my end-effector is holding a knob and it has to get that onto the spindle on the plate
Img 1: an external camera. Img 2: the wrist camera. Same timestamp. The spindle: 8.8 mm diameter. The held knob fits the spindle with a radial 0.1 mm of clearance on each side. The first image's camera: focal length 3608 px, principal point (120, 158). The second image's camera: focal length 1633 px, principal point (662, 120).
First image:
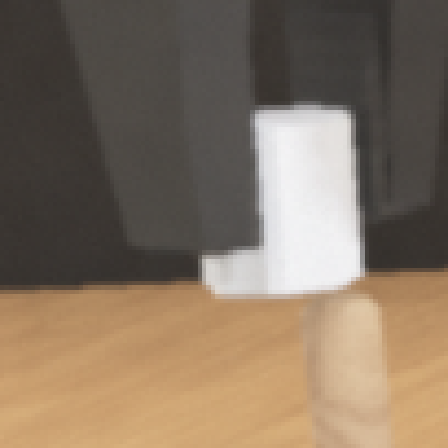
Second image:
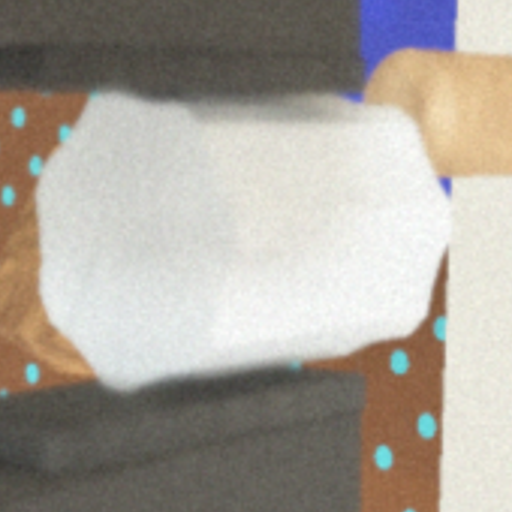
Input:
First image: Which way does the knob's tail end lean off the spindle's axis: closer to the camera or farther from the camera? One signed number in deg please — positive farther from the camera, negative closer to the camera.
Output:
-3

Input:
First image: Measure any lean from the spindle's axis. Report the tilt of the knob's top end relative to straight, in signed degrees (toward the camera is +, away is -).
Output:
+3°

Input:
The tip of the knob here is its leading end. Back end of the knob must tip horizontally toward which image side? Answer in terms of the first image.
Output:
Left

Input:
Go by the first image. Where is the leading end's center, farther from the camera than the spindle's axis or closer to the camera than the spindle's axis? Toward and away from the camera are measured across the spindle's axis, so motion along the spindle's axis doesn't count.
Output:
Closer

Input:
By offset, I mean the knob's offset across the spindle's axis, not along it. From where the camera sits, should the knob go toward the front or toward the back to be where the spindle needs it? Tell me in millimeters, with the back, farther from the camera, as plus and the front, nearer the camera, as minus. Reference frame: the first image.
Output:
+4.4 mm
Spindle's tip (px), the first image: (337, 297)
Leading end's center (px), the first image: (282, 282)
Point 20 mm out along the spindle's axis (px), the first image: (318, 117)
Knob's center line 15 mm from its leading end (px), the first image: (272, 147)
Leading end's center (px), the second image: (352, 222)
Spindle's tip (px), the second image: (393, 113)
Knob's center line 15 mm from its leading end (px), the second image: (172, 236)
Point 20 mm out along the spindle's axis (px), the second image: (141, 108)
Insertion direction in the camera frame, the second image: [0.59, 0.01, 0.81]
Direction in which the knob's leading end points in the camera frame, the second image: [0.54, 0.00, 0.84]
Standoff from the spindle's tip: 2.8 mm
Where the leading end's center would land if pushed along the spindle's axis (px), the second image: (383, 221)
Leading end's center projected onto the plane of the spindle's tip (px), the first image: (285, 308)

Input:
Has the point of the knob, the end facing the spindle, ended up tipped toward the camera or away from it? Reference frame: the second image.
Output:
Away from it

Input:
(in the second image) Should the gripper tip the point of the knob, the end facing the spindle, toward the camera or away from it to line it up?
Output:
Toward the camera
